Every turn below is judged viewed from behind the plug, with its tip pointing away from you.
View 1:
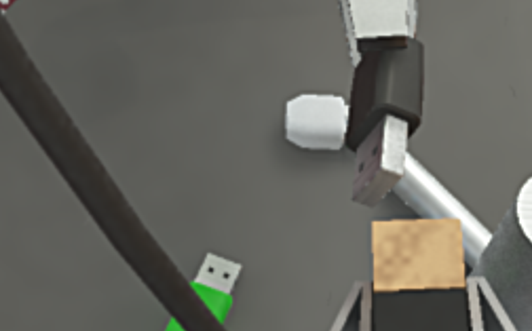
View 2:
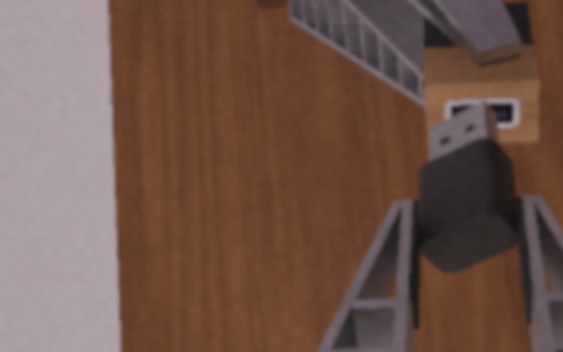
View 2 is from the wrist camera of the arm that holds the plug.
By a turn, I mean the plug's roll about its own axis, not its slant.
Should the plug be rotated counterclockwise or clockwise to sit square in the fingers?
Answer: Clockwise

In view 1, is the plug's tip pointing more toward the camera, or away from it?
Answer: Toward
